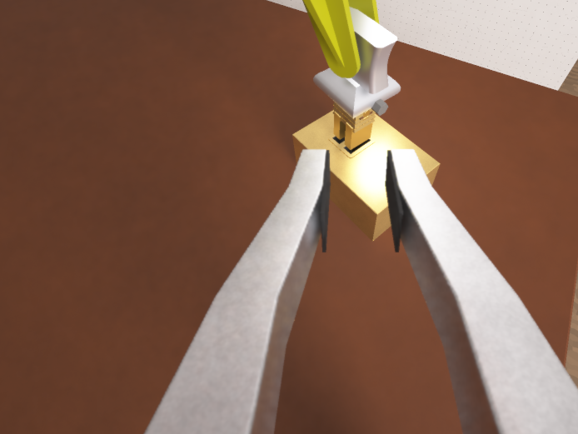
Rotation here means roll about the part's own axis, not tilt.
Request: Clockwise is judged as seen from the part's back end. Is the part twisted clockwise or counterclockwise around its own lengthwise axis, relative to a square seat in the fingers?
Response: Clockwise

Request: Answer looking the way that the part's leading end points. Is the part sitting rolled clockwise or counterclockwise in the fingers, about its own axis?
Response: Clockwise

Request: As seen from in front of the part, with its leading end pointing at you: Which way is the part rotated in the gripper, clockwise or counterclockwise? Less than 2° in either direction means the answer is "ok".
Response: Counterclockwise
